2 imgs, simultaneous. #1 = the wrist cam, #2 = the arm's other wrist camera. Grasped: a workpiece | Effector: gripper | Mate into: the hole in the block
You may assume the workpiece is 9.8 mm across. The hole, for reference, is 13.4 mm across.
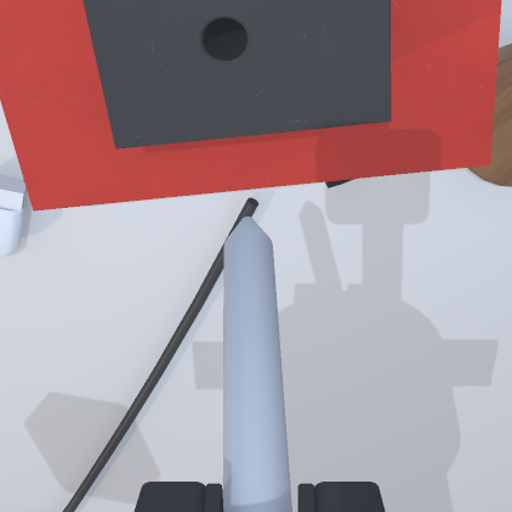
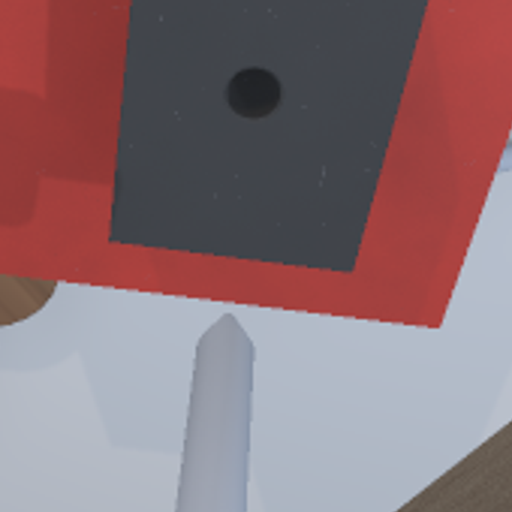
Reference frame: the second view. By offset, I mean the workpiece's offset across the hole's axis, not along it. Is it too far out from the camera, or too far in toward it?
Too far out from the camera, 3.0 mm.
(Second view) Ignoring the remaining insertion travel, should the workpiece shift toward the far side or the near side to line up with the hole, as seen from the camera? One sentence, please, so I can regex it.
It should shift toward the near side.
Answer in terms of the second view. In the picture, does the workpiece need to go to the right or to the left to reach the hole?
It needs to go to the right.
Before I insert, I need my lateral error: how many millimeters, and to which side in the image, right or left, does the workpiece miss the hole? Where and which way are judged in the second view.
5.8 mm, left
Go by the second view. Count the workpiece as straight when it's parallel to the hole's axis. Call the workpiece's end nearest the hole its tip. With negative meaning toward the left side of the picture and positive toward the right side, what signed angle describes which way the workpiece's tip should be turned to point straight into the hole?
-3°
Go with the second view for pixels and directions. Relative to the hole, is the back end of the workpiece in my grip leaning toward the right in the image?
No
